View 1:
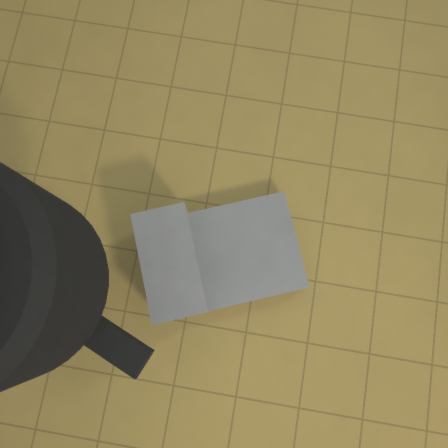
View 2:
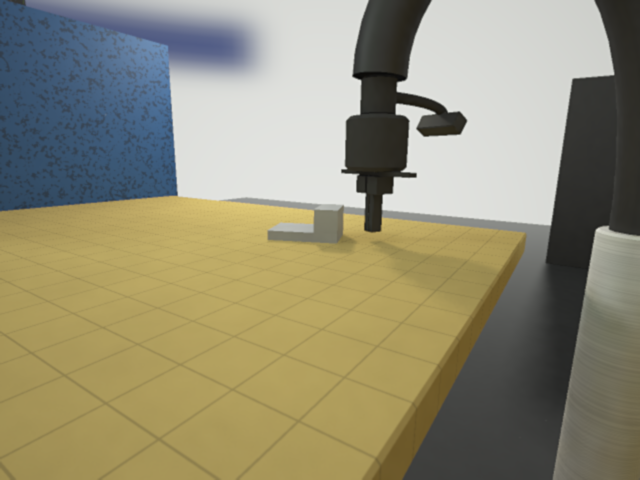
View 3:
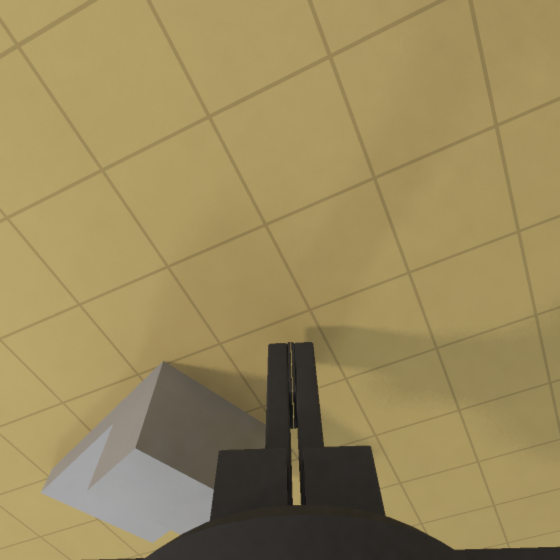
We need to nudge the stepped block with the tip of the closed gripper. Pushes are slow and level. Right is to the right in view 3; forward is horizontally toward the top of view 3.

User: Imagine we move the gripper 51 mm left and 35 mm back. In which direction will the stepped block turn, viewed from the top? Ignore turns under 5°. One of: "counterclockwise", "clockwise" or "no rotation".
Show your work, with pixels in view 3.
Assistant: The push goes from (291, 359) to (161, 427).
In view 3, it goes mostly left.
The center of mass is at (170, 465). Projected to the push's height, it's at (172, 458).
The push's line passes above the center of mass.
Pushing left, above the center of mass, turns it counterclockwise.
Answer: counterclockwise

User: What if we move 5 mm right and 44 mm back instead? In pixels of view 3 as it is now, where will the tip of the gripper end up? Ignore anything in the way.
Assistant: (301, 442)

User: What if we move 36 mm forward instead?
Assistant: (292, 272)

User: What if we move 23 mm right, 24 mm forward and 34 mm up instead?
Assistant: (382, 376)

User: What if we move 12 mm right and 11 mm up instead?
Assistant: (327, 381)
